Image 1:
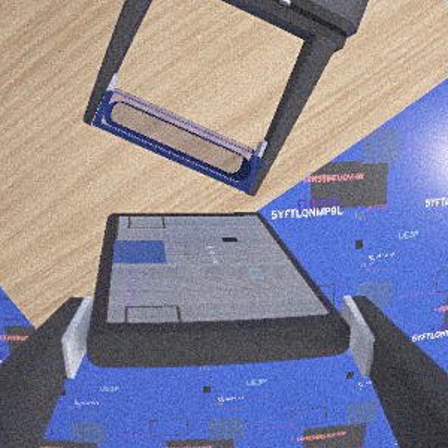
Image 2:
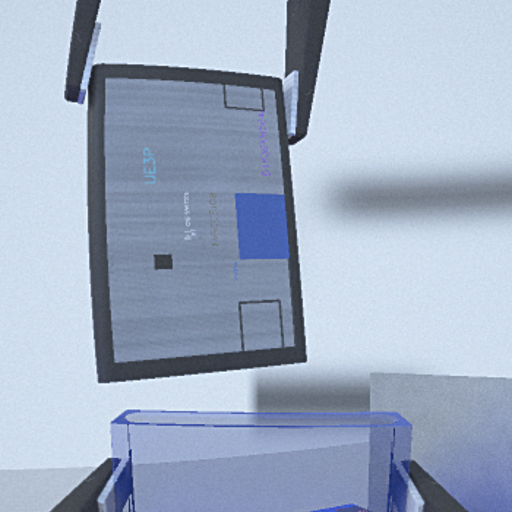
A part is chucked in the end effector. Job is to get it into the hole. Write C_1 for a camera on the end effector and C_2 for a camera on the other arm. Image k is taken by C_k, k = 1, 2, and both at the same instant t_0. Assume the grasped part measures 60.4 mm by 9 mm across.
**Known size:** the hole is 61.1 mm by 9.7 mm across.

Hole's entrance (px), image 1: (178, 142)
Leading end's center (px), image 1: (186, 224)
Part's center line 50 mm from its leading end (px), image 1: (202, 278)
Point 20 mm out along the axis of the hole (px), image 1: (179, 146)
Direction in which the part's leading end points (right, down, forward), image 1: [-0.16, -0.18, 0.97]
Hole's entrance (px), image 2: (261, 419)
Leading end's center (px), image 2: (207, 371)
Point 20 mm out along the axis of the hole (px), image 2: (262, 330)
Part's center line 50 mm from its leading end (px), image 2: (194, 194)
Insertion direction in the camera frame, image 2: [-0.01, 1.00, 0.07]
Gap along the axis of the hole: 7.0 mm
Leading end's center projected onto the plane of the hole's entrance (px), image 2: (207, 396)
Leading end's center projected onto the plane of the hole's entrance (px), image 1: (186, 219)

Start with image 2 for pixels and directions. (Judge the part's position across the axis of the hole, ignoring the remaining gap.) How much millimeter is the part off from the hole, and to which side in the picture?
13.4 mm to the left

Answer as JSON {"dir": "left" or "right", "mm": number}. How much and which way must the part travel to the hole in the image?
{"dir": "right", "mm": 13.4}

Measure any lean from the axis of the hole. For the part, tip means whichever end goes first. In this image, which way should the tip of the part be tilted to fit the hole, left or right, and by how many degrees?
Left, 5 degrees

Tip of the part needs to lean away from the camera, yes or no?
Yes

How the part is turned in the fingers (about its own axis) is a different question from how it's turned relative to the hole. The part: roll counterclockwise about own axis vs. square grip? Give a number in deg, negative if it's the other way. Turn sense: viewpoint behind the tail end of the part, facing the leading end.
-2

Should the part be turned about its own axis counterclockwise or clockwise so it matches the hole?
Clockwise

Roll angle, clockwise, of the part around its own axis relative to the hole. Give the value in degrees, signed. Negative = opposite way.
-23

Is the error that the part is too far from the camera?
Yes

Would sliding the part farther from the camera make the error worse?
Yes
